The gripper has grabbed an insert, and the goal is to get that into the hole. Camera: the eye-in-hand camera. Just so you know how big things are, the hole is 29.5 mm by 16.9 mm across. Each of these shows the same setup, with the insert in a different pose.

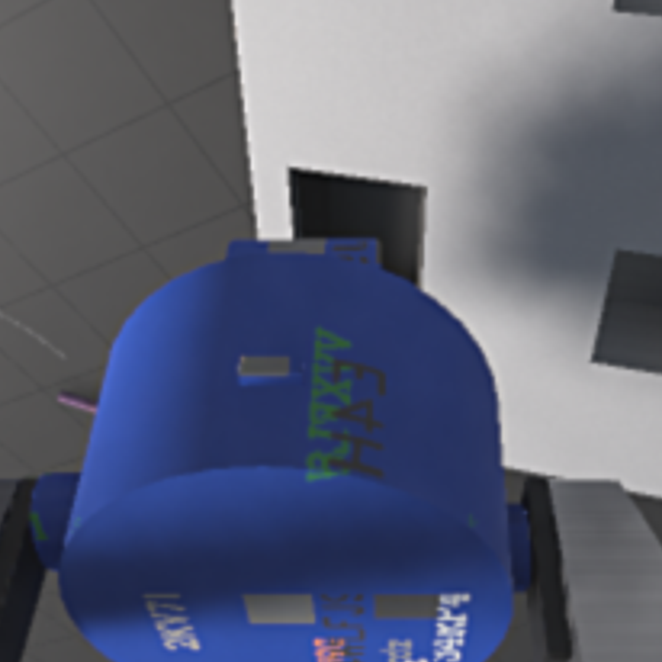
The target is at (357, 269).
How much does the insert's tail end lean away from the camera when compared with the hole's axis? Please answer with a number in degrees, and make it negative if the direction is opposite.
0

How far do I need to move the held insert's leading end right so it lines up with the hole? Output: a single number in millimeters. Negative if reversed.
2.4

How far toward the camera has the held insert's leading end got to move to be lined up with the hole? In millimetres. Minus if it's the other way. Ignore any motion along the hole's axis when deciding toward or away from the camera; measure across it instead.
-6.7
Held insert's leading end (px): (313, 324)
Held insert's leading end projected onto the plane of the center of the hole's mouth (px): (356, 229)
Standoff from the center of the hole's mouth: 19.6 mm

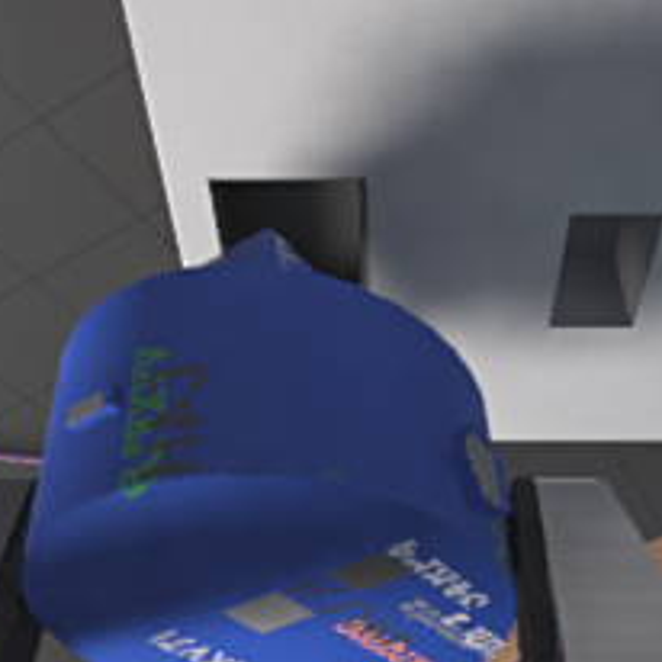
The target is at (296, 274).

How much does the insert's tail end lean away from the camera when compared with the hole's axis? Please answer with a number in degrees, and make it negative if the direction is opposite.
-1

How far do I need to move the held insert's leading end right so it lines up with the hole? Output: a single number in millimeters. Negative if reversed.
0.5

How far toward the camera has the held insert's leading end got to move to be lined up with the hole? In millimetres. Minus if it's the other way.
-2.0
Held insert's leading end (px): (287, 326)
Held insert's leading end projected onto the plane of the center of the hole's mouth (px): (294, 263)
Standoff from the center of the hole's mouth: 11.1 mm

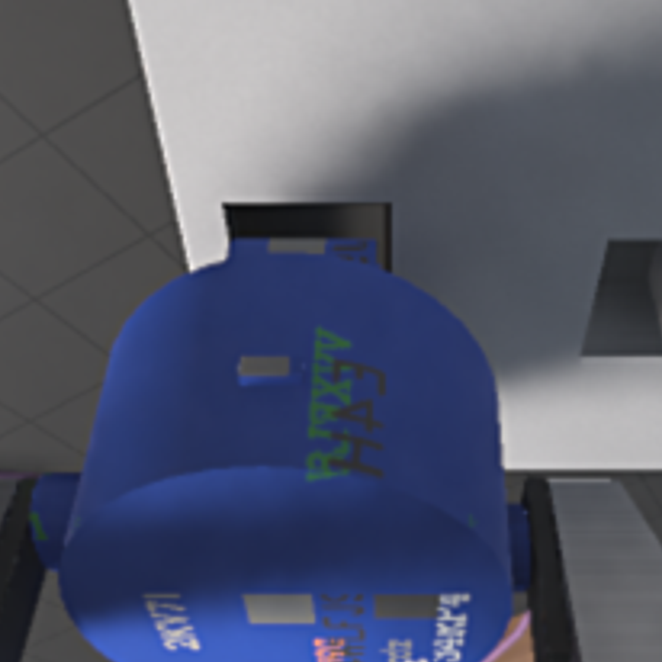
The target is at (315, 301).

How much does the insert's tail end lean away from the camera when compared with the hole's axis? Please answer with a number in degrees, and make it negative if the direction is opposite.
0

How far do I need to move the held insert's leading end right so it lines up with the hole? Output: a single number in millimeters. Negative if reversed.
0.0

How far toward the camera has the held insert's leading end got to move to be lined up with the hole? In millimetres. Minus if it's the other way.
0.0
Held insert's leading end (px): (313, 324)
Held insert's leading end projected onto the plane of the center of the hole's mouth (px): (315, 301)
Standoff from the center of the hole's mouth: 3.8 mm

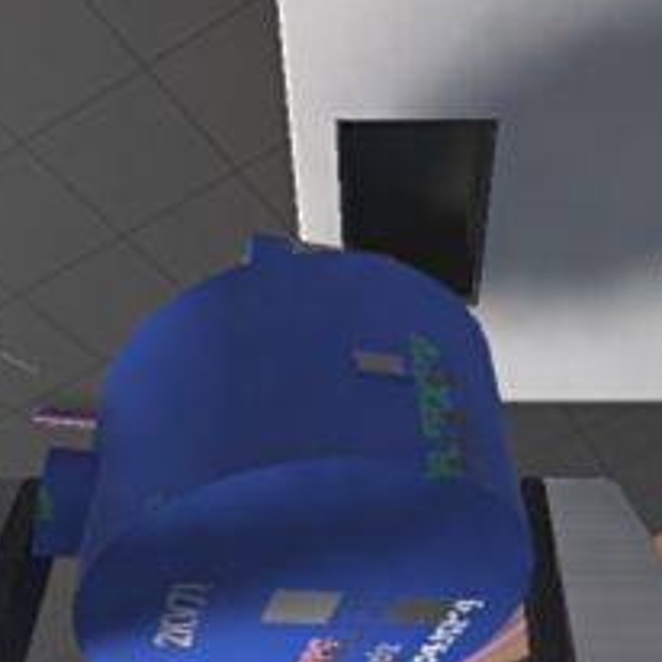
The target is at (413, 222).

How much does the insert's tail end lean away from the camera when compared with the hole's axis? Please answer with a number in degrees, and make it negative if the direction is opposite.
-1

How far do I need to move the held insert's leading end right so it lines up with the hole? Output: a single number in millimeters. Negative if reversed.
14.6

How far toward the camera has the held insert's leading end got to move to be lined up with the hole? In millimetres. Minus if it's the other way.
5.1
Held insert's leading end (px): (292, 328)
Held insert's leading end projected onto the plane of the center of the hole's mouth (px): (300, 247)
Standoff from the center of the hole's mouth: 14.3 mm

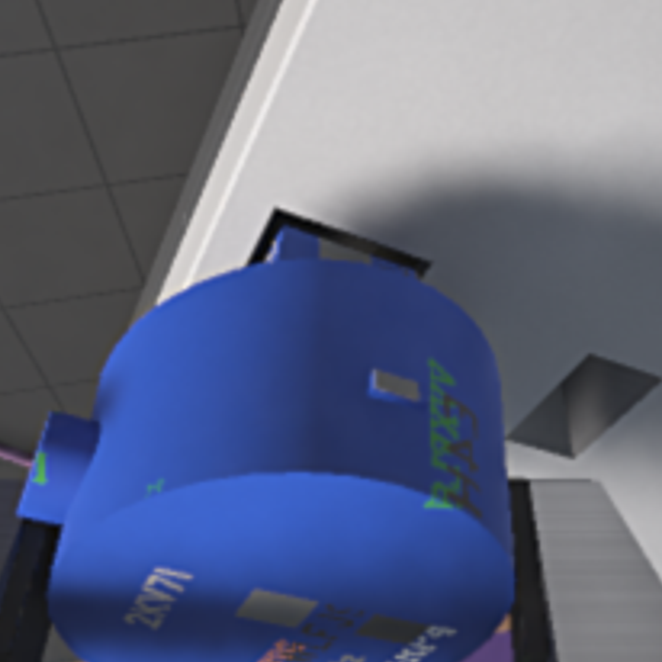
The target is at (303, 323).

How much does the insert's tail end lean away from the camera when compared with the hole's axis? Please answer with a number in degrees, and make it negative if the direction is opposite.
0

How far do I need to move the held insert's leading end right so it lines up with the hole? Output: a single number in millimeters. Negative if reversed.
-0.2

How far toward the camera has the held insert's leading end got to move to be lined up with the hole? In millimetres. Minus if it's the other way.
0.1
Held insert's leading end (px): (304, 324)
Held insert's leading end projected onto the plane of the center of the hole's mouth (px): (304, 323)
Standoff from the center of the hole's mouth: 0.2 mm

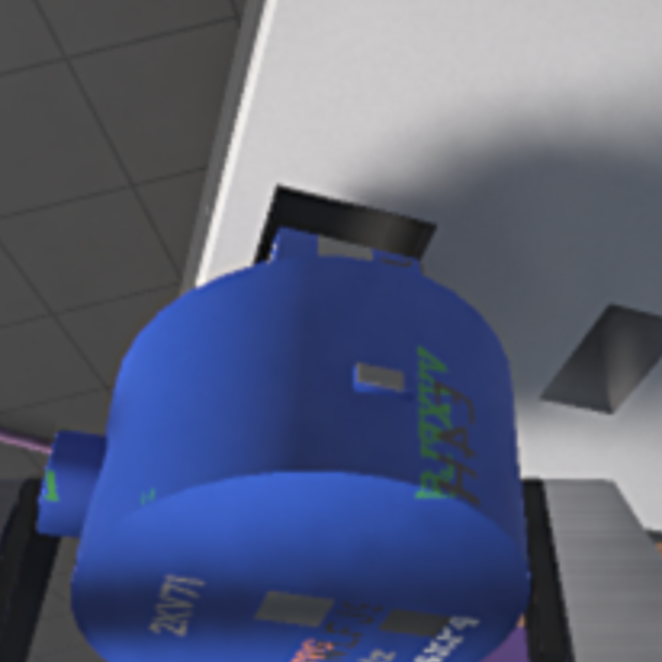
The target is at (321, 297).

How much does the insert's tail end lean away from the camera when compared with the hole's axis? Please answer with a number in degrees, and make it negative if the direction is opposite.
0

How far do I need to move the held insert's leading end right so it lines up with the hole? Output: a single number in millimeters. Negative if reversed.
0.2

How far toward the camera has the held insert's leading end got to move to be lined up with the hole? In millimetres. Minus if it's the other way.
0.0
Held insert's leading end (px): (318, 324)
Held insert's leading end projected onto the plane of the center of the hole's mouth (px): (320, 297)
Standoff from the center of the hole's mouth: 4.5 mm

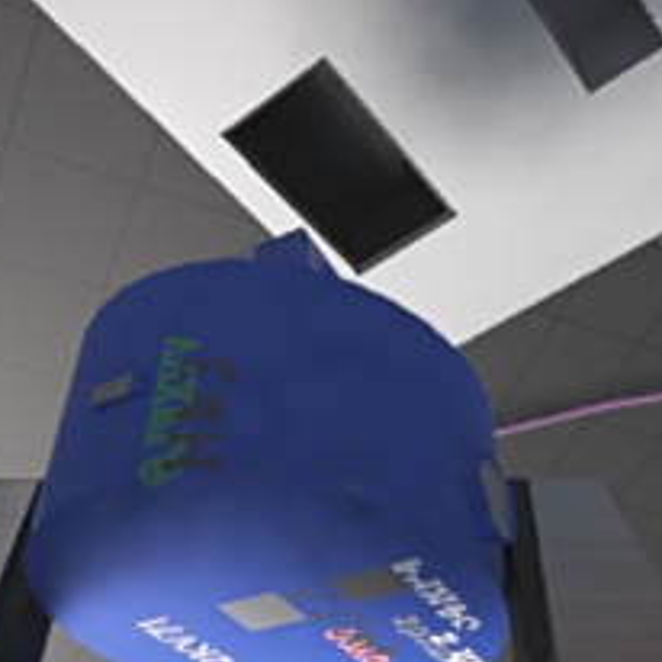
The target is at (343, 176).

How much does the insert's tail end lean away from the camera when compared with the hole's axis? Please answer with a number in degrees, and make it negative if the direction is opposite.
7

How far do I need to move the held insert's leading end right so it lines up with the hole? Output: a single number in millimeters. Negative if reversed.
4.2

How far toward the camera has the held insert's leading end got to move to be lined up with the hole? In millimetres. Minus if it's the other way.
3.5
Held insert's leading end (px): (305, 324)
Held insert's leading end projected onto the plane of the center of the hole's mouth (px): (313, 195)
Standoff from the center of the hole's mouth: 28.6 mm

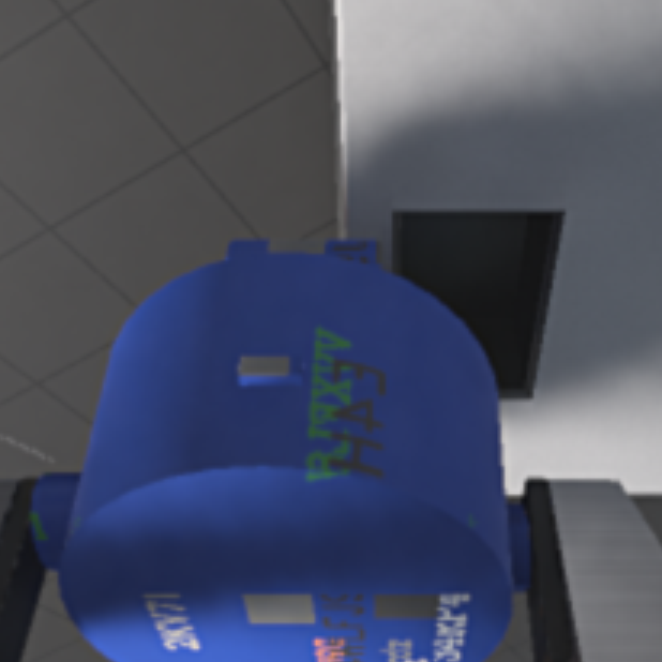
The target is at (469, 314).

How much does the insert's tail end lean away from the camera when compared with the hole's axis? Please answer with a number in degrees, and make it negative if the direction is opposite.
3

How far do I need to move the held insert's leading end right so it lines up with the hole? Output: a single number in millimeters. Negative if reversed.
18.8

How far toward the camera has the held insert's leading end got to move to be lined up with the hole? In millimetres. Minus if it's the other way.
0.3
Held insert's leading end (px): (313, 324)
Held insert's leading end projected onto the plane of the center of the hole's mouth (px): (314, 318)
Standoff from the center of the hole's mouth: 1.0 mm
